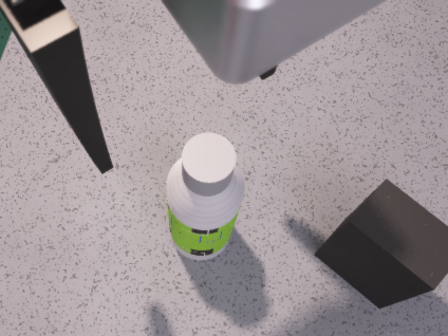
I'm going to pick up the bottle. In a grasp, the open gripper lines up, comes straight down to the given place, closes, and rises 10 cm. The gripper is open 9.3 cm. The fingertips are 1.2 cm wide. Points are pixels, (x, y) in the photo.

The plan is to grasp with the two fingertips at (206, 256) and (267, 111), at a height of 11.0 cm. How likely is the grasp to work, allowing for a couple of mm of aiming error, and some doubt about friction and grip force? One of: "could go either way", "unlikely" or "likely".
unlikely
